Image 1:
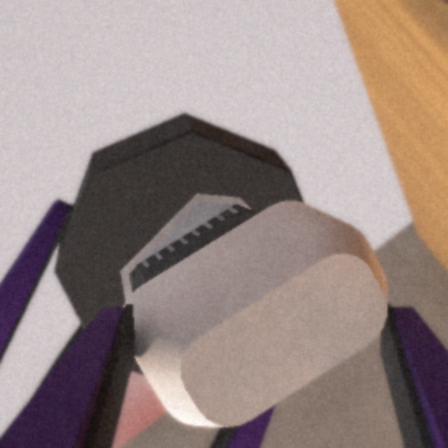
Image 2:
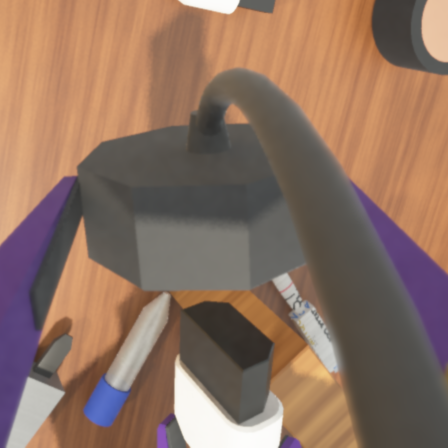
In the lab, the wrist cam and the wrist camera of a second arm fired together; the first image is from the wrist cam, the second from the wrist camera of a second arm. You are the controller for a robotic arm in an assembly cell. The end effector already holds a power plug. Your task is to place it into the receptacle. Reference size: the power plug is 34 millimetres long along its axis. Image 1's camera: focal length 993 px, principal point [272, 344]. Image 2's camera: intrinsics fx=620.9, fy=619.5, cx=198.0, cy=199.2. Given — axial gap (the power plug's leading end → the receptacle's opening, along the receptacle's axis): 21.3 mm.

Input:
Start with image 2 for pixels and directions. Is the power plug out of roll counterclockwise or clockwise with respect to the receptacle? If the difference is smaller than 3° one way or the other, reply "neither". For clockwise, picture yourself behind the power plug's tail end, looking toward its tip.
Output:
Clockwise
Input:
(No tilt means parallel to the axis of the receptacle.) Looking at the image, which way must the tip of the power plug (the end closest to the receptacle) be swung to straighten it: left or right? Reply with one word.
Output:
left
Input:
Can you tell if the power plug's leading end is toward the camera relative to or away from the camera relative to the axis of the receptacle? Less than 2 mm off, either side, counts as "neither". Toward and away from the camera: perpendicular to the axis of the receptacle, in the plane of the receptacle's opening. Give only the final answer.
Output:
Away
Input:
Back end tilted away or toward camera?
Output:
away
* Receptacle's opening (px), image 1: [190, 261]
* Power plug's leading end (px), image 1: [204, 266]
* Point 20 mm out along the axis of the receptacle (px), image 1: [200, 306]
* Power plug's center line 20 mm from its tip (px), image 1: [247, 305]
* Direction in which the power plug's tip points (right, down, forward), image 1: [-0.29, -0.28, 0.92]
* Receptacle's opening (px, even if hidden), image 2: [213, 238]
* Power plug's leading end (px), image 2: [230, 329]
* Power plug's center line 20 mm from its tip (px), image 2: [225, 406]
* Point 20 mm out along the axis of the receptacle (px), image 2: [219, 339]
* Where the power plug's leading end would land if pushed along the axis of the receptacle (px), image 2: [225, 226]
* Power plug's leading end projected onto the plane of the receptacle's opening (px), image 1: [192, 223]
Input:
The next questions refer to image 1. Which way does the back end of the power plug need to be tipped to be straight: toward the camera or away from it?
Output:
The back end needs to be tipped away from the camera.
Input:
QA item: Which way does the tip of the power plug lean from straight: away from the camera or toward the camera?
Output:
The tip leans 3° away from the camera.
